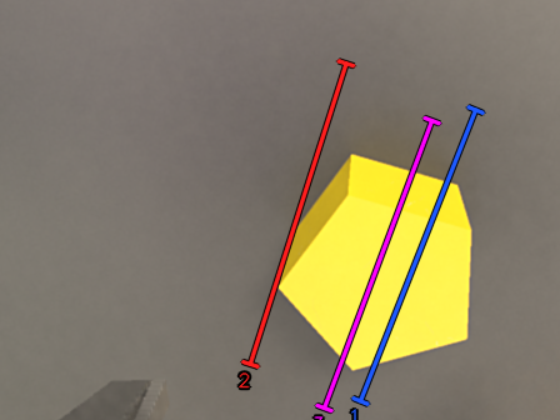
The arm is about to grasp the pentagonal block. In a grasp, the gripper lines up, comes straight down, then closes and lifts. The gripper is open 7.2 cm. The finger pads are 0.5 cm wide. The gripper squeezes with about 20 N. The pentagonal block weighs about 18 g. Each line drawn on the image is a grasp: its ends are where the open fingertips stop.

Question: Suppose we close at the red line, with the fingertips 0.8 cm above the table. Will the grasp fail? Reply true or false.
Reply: true
